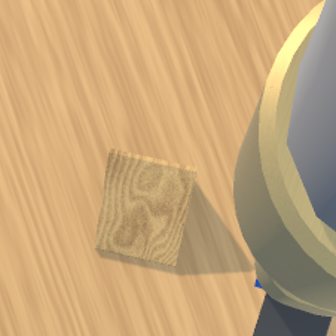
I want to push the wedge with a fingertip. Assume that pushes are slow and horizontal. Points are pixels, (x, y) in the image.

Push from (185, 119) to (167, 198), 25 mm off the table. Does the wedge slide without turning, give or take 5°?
No.
